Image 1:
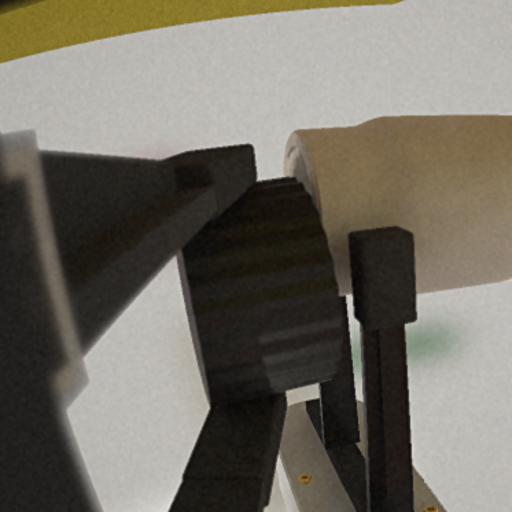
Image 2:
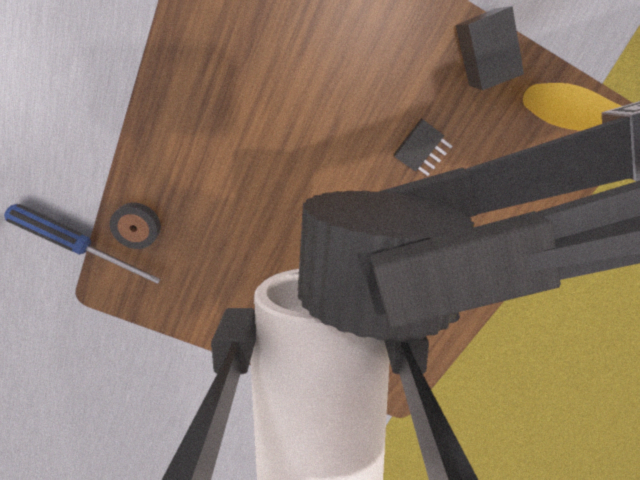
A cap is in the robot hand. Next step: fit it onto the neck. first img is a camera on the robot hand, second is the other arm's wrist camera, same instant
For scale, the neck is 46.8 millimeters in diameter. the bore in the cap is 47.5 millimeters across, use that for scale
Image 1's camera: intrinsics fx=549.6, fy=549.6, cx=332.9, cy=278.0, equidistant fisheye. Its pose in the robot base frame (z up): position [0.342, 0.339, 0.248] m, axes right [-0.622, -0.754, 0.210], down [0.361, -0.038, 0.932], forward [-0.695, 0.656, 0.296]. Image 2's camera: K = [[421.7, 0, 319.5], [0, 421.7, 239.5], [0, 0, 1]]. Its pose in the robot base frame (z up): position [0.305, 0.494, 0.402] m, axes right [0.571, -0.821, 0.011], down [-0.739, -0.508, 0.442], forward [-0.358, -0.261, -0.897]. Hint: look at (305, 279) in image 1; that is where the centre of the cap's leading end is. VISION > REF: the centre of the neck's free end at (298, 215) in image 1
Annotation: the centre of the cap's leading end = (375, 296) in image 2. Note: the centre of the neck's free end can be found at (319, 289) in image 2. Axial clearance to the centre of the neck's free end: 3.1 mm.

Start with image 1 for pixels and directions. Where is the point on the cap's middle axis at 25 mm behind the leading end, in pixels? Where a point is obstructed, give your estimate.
(205, 298)
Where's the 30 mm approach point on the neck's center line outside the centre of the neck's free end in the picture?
(189, 227)
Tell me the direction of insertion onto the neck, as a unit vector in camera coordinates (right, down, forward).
[0.96, -0.12, 0.24]
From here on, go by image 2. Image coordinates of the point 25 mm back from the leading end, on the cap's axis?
(384, 224)
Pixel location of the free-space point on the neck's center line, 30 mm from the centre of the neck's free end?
(319, 207)
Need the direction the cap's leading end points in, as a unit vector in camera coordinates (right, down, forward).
[-0.07, 0.94, 0.34]
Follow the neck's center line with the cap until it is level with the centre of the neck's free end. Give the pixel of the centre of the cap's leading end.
(374, 305)
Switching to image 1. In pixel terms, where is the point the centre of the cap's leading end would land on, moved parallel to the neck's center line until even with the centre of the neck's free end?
(317, 277)
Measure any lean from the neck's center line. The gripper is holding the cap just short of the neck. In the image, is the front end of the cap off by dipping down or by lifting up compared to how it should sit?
up
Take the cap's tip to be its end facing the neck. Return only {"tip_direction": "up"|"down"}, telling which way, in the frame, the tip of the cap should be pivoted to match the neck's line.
{"tip_direction": "down"}
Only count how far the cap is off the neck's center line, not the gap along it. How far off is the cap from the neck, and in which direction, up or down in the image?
17 mm down
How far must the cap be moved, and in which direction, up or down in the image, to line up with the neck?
17 mm up
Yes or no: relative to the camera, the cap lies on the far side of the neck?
No
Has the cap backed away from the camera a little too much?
No
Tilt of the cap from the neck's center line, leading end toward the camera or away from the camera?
Away
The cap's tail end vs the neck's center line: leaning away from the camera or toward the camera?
Toward
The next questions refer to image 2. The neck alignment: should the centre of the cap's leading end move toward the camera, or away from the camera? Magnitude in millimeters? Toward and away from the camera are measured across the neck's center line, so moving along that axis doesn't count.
Away, 12 mm
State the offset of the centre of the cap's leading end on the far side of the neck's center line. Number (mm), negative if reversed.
-12
